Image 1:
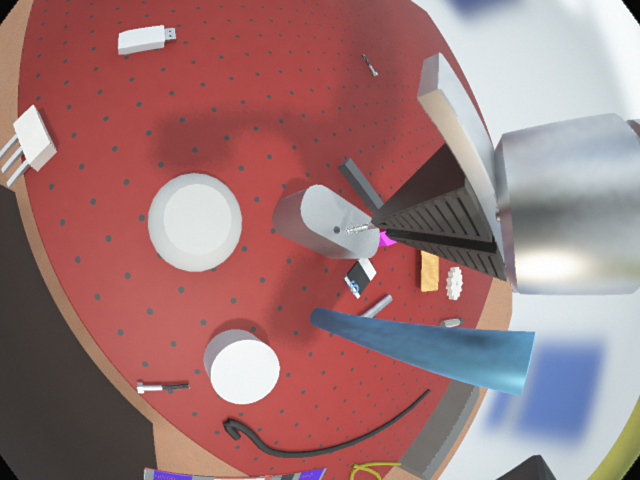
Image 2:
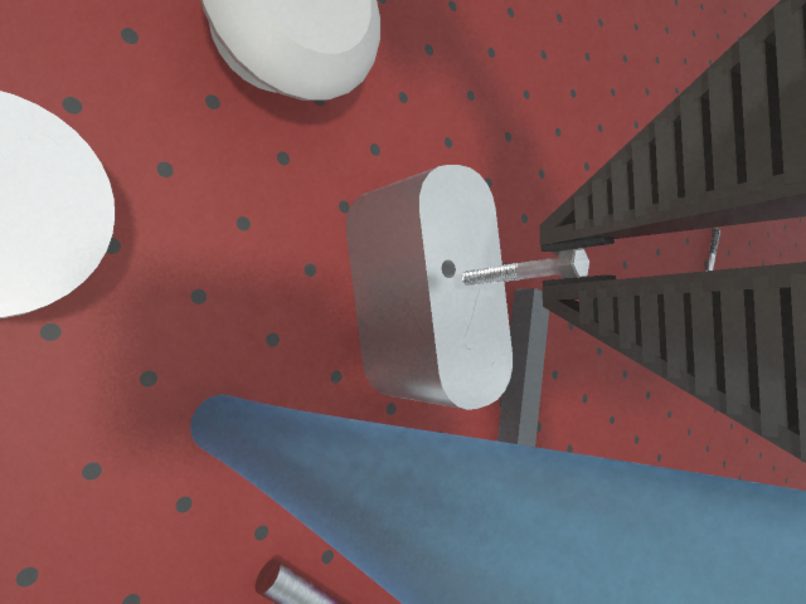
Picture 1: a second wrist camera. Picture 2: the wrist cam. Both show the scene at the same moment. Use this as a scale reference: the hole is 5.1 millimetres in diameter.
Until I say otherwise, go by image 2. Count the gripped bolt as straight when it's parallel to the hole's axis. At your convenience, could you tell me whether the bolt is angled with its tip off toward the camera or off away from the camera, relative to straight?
Toward
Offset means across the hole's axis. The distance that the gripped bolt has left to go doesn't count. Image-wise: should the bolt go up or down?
Up
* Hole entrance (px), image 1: [336, 229]
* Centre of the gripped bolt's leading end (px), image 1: [347, 231]
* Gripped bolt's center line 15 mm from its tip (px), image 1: [366, 227]
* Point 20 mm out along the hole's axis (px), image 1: [360, 226]
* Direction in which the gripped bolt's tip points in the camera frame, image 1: [-0.60, 0.13, 0.79]
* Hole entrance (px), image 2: [448, 268]
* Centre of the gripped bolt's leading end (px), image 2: [466, 278]
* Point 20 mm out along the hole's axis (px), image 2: [504, 261]
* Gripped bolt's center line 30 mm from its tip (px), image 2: [568, 264]
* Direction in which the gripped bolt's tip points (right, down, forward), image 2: [-0.65, 0.08, 0.76]
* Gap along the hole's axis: 6.7 mm
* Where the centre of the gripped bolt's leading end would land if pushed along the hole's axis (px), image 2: [449, 280]
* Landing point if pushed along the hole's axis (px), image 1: [340, 232]
